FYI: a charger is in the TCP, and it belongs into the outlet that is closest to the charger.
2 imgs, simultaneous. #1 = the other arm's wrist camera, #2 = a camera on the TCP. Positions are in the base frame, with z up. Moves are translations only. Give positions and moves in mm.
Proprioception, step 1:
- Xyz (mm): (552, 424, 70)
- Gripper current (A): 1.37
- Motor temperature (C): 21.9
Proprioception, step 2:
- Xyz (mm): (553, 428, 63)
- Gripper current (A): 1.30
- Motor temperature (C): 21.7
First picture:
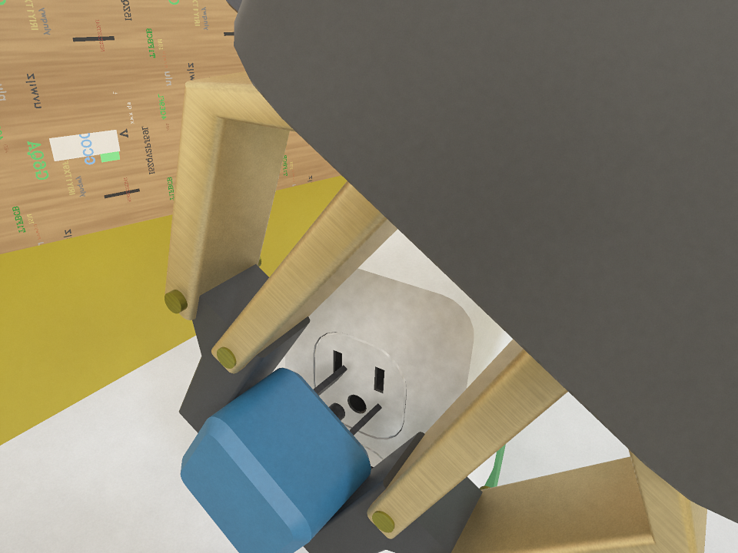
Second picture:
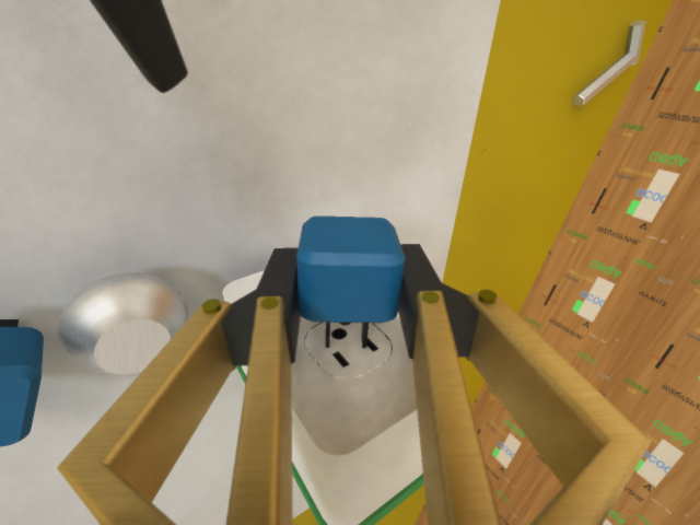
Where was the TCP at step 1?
(552, 424, 70)
